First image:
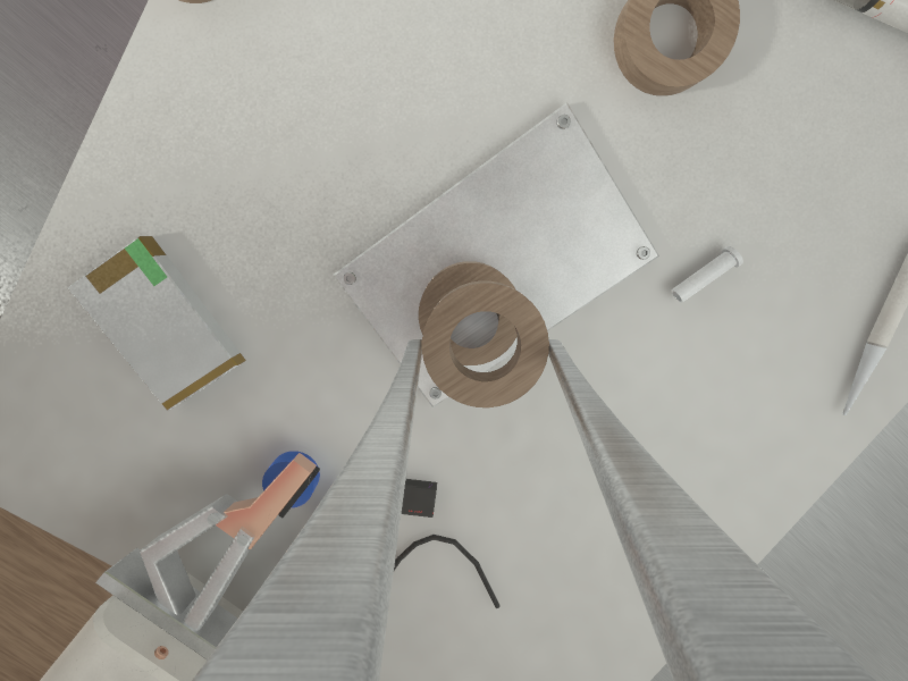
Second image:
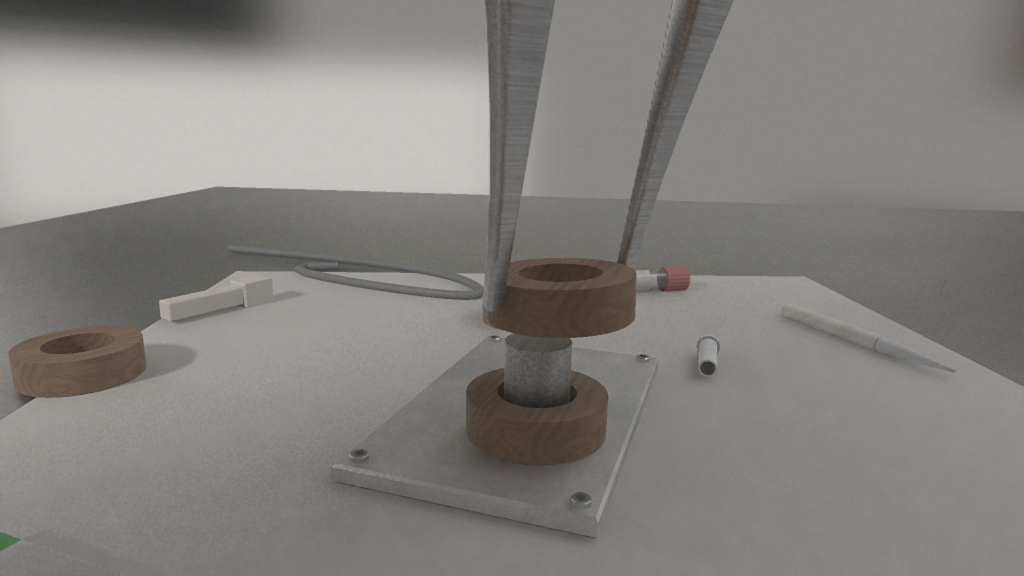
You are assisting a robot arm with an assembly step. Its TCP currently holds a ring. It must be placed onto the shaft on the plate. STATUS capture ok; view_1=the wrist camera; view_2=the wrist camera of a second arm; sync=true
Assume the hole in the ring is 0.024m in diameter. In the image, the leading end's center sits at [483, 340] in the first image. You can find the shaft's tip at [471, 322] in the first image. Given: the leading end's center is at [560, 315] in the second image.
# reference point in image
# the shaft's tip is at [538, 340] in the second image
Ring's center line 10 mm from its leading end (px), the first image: [484, 345]
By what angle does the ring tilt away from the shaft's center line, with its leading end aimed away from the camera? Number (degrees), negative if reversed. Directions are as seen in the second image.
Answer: -1
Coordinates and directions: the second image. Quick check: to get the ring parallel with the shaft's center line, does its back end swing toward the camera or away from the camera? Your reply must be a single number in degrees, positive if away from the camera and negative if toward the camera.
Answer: -1
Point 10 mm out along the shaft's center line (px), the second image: [539, 308]
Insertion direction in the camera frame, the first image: [0.00, -0.22, 0.98]
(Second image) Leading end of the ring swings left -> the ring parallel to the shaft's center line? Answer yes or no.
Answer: Yes
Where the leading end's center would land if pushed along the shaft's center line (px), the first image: [482, 335]
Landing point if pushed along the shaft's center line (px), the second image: [559, 342]
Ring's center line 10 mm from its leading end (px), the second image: [560, 282]
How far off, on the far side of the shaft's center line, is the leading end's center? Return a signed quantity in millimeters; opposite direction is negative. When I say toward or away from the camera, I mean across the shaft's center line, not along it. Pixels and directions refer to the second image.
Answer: -1
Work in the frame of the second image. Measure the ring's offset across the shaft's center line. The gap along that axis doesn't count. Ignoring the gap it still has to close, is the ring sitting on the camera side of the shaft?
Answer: Yes
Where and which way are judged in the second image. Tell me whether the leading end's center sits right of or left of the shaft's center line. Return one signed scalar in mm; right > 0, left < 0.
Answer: 6
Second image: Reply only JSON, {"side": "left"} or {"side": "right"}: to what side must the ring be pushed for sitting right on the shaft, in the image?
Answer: {"side": "left"}
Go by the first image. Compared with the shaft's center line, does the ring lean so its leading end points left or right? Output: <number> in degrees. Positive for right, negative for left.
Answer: 1
